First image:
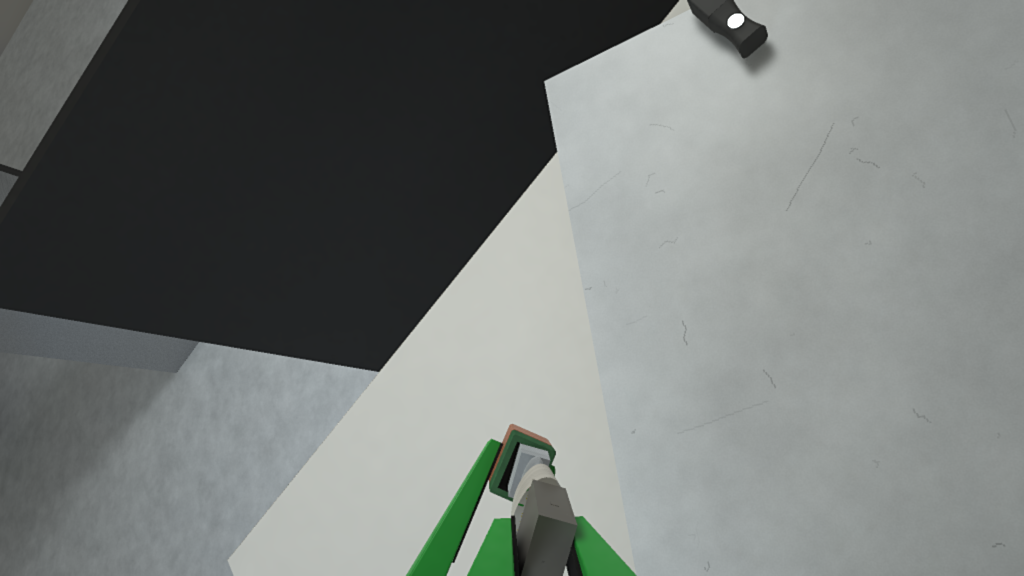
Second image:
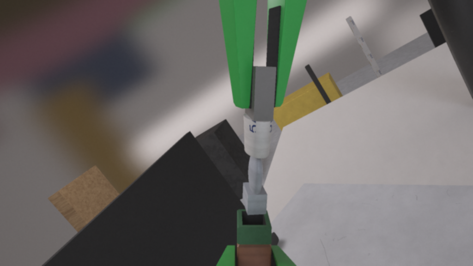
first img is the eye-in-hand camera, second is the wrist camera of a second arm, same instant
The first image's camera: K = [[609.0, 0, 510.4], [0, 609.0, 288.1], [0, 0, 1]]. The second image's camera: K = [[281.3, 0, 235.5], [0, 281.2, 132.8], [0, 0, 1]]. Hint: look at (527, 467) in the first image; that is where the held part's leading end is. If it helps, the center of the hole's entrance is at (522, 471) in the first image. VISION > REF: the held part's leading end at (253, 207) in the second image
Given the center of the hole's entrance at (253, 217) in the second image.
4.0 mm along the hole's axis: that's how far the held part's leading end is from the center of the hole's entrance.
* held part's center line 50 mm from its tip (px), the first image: (538, 540)
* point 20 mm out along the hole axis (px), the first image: (527, 486)
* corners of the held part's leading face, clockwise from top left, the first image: (520, 444), (546, 451), (535, 491), (508, 484)
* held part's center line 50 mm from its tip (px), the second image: (258, 99)
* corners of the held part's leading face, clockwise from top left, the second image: (243, 201), (259, 200), (265, 214), (247, 214)
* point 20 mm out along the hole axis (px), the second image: (253, 175)
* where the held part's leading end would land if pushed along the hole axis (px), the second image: (253, 215)
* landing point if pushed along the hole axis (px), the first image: (526, 465)
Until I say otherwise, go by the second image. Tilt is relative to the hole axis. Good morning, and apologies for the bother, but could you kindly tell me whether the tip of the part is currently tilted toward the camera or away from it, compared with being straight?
Away
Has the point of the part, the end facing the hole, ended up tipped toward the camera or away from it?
Away from it
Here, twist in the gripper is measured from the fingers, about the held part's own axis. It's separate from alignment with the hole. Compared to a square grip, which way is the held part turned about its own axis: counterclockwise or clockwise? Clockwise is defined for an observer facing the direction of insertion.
clockwise
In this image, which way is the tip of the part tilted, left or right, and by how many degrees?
Left, 2 degrees
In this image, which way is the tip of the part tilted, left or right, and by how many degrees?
Left, 2 degrees
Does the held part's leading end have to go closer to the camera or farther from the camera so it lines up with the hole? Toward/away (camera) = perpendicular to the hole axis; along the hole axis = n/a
closer
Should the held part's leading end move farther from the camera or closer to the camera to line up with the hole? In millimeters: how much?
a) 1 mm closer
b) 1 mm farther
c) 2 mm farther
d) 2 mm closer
d
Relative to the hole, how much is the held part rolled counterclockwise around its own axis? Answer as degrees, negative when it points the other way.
8
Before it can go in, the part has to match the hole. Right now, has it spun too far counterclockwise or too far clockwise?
counterclockwise
